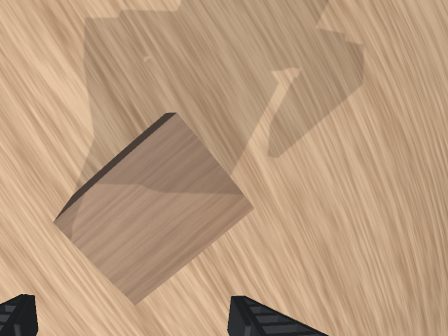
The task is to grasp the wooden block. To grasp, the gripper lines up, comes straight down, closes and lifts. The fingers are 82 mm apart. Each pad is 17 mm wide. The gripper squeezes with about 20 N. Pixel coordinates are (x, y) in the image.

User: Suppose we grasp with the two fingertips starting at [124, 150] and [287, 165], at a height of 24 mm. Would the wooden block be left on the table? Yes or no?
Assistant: Yes
